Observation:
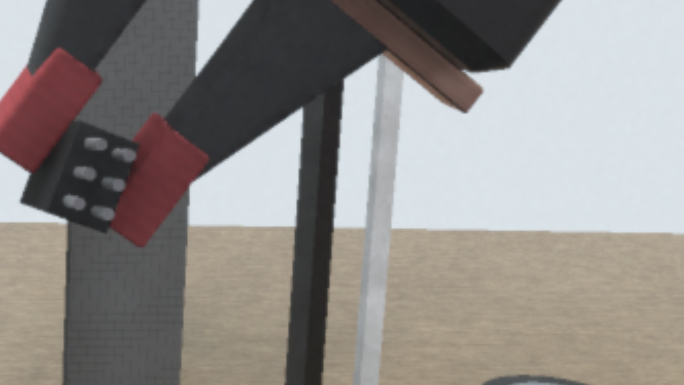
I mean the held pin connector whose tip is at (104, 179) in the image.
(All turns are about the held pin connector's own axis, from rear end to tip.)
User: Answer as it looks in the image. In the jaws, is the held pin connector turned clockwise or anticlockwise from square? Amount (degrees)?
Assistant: Anticlockwise, 14 degrees

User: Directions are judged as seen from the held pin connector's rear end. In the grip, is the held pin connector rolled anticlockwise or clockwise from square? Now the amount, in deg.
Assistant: Clockwise, 14 degrees
